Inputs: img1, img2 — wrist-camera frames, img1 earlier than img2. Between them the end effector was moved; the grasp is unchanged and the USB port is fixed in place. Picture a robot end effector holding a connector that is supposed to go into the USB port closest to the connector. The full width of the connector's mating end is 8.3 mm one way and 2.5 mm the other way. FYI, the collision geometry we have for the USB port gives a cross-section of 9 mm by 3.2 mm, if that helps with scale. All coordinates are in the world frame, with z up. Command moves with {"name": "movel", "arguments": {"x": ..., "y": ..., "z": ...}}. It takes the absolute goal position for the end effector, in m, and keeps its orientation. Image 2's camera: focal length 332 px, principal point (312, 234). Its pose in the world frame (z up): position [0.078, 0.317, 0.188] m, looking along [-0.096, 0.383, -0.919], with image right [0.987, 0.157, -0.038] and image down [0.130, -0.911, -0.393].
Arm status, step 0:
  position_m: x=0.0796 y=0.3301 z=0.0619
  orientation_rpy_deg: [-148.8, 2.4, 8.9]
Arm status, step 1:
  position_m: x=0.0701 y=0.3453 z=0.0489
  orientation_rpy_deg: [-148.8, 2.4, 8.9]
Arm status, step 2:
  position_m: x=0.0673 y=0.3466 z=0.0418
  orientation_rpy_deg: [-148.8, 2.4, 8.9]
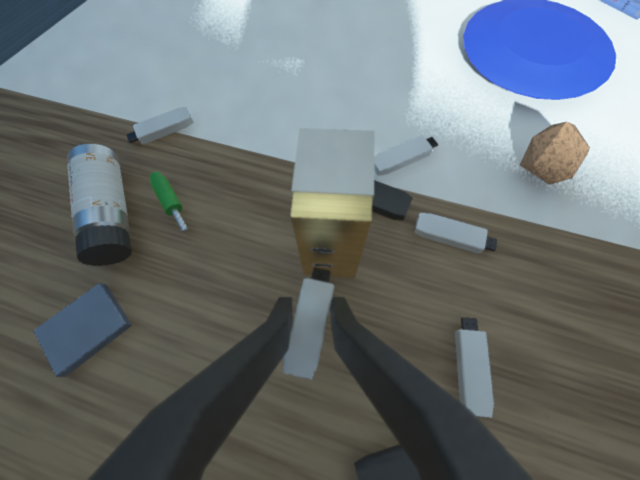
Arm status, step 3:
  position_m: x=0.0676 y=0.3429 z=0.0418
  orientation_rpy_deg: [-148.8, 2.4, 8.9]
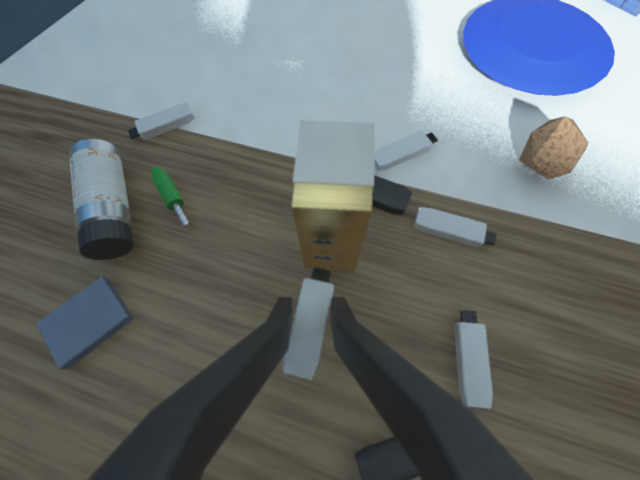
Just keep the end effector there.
{"name": "movel", "arguments": {"x": 0.0676, "y": 0.3429, "z": 0.0418}}
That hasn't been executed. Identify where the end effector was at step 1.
x=0.0701 y=0.3453 z=0.0489
